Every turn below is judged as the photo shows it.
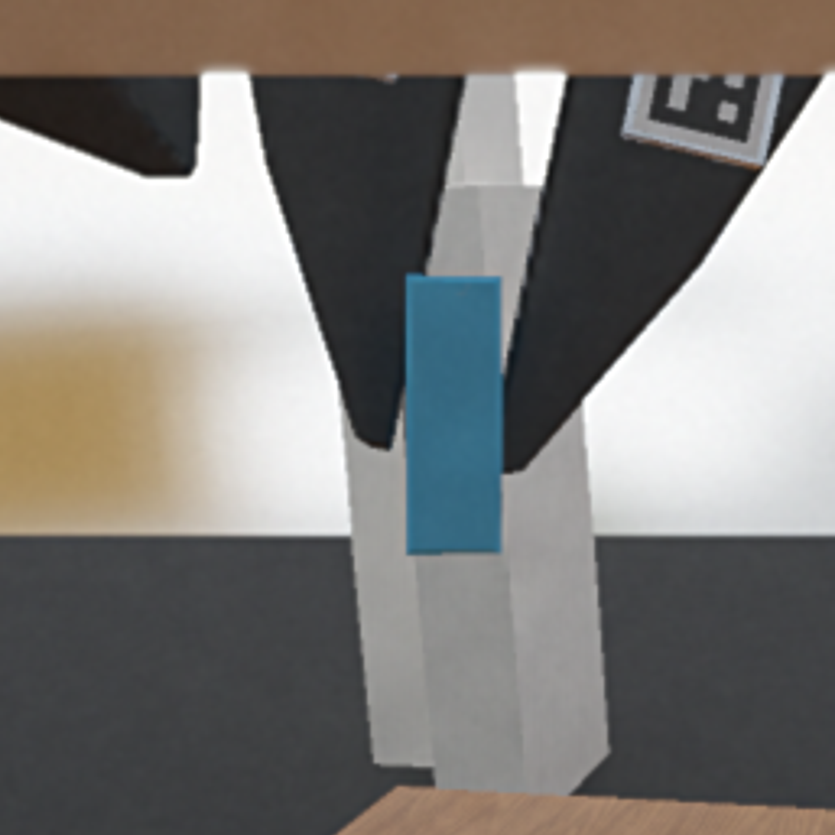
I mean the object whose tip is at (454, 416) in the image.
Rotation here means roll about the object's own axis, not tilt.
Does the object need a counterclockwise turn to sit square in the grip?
no
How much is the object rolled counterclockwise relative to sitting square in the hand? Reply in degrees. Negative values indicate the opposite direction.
11.3
